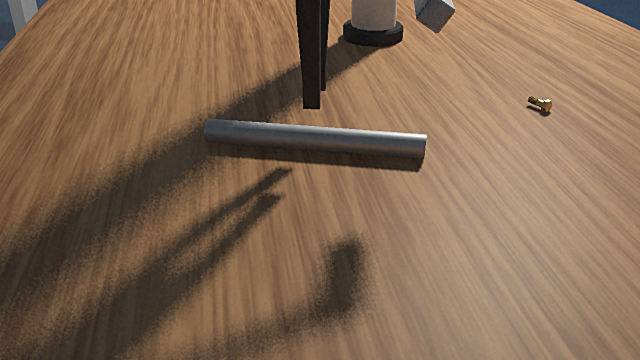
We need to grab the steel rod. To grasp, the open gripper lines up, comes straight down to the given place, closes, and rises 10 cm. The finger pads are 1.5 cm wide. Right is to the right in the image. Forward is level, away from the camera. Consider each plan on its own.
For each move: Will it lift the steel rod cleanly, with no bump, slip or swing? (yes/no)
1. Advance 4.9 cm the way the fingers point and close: yes
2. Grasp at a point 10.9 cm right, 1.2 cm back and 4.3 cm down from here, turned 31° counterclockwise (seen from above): no
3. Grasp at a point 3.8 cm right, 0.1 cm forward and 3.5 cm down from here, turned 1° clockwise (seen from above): no
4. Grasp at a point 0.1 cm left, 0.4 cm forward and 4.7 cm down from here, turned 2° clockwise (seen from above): yes
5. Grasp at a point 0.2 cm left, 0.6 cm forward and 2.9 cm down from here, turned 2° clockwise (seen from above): no
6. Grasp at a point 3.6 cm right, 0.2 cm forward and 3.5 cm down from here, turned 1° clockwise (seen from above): no
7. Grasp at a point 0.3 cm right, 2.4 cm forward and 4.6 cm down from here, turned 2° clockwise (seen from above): no
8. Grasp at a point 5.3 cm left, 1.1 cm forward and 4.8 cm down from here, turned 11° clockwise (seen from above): no
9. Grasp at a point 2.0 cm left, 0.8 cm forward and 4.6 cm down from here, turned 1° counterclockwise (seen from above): yes
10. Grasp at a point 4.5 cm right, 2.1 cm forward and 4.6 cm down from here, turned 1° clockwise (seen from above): no
